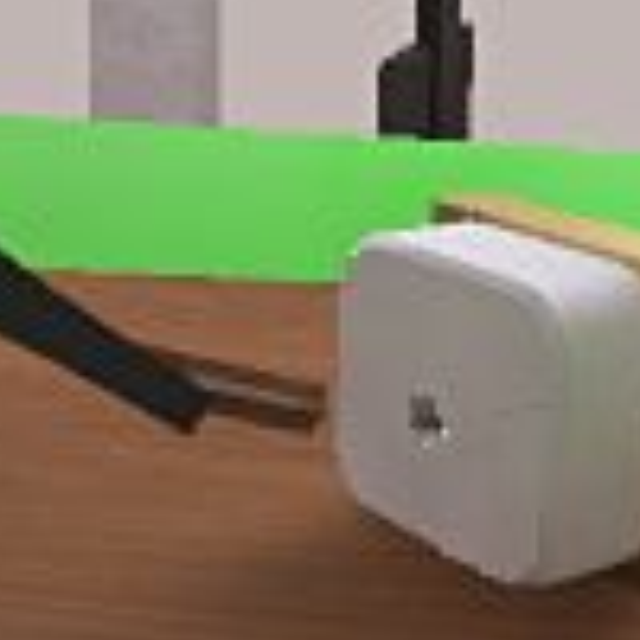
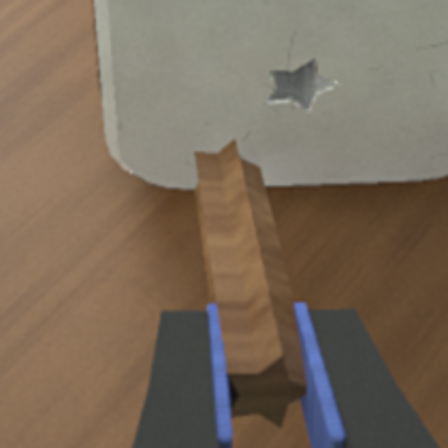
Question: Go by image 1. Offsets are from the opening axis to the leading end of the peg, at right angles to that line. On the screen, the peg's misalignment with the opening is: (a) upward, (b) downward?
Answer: (a) upward

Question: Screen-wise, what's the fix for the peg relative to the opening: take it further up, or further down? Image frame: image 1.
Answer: Take it further down on the screen.

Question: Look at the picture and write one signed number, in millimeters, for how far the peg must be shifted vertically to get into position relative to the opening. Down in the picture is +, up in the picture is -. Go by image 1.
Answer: +5.5 mm

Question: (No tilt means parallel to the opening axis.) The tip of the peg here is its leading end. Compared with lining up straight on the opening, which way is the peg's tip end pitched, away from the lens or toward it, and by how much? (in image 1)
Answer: Away from the lens, 10.0°

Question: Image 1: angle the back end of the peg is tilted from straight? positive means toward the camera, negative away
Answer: +10.0°

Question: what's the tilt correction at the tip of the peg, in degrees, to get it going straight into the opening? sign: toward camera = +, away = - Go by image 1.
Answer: +10.0°

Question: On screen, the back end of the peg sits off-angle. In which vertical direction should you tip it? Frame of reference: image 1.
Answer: Down

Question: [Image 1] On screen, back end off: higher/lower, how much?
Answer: Higher, 18.1°

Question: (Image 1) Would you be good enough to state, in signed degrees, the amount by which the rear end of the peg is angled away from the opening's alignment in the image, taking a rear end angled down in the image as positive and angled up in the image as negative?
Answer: -18.1°

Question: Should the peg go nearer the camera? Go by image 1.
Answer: Yes
